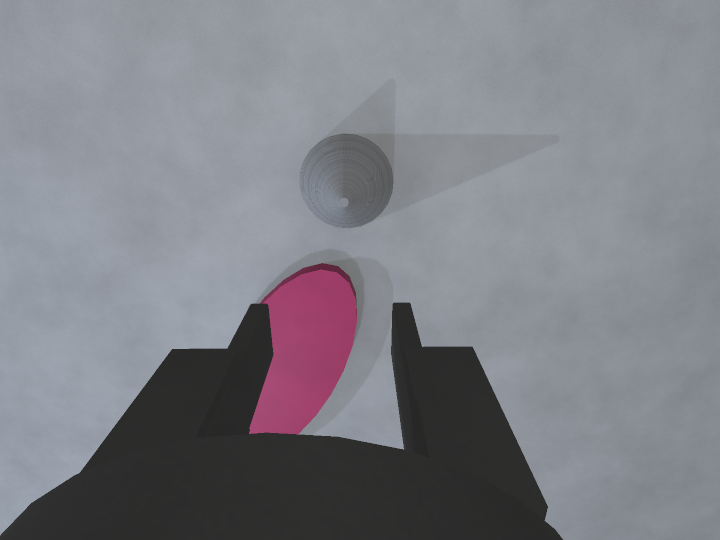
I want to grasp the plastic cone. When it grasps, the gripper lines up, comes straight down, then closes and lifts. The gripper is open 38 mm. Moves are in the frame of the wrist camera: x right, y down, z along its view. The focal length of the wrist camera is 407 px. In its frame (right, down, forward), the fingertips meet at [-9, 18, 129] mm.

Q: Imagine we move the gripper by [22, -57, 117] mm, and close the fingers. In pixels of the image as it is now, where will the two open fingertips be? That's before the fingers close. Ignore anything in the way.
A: [349, 207] and [412, 206]

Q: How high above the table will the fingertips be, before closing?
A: 35 mm

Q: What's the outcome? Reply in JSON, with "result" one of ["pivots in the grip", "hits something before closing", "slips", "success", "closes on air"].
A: {"result": "hits something before closing"}

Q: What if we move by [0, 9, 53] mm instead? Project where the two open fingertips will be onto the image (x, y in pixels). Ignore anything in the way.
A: [297, 331] and [382, 330]

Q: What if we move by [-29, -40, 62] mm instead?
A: [239, 225] and [319, 224]

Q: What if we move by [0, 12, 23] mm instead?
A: [285, 352] and [386, 351]

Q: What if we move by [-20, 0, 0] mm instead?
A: [207, 328] and [327, 327]

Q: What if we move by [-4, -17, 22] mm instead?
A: [274, 275] and [376, 274]

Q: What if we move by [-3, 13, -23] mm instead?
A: [241, 392] and [386, 391]

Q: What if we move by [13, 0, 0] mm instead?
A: [313, 328] and [433, 327]
